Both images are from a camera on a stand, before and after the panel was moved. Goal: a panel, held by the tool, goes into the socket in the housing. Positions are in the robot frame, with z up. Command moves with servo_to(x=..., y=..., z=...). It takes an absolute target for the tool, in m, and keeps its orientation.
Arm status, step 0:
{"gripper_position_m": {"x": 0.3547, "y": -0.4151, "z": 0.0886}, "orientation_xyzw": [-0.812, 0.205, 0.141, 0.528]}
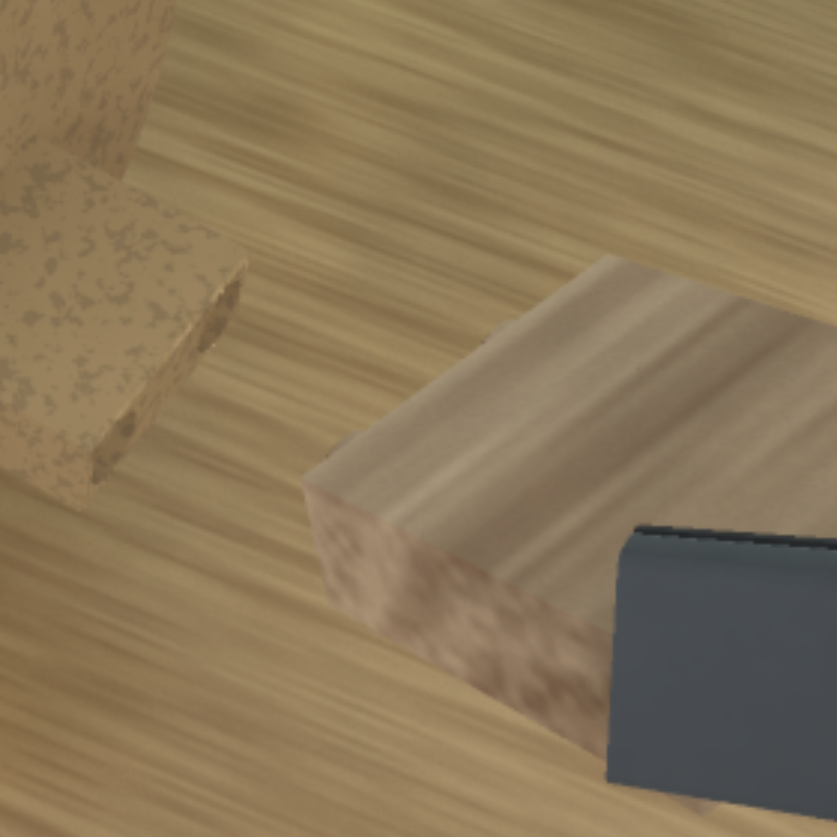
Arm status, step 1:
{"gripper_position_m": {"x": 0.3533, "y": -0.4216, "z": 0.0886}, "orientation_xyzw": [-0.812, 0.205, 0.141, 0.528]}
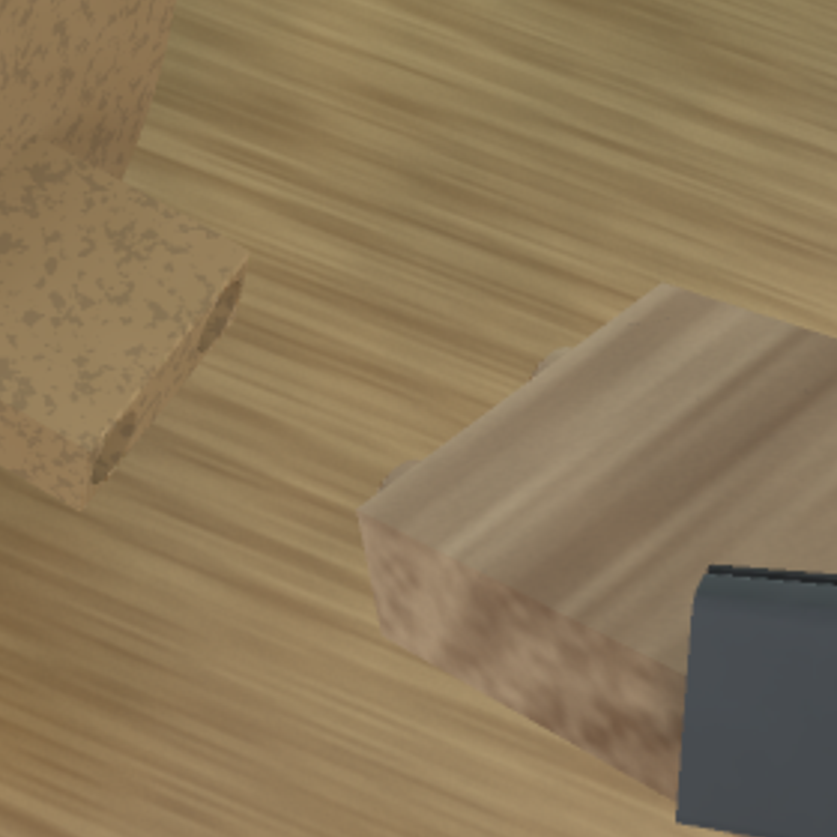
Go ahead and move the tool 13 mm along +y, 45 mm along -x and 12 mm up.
servo_to(x=0.3083, y=-0.4086, z=0.1006)
